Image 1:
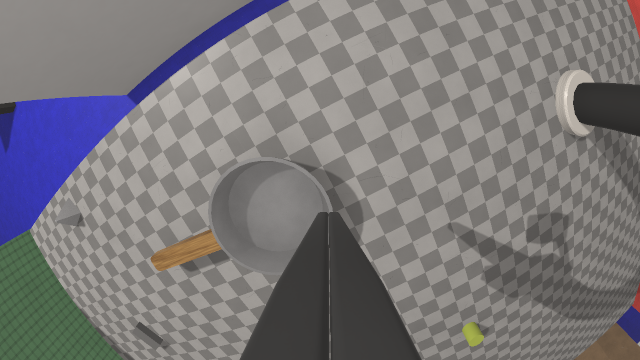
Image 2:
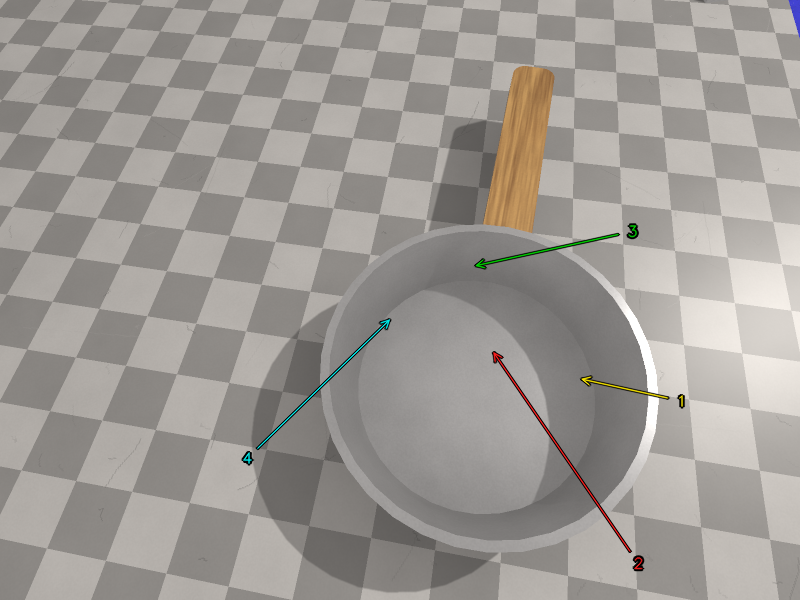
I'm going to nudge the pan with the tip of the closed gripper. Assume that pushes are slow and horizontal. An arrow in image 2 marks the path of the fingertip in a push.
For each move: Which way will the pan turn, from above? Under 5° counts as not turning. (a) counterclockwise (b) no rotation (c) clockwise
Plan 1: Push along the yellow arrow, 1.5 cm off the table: b
